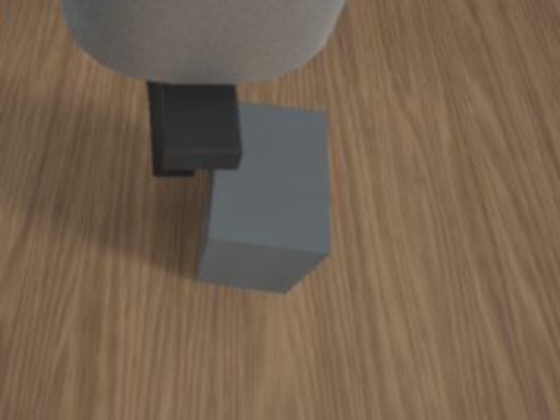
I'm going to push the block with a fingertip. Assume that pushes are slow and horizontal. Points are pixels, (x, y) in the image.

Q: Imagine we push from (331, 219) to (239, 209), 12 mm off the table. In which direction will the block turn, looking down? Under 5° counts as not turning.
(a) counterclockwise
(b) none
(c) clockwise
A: a
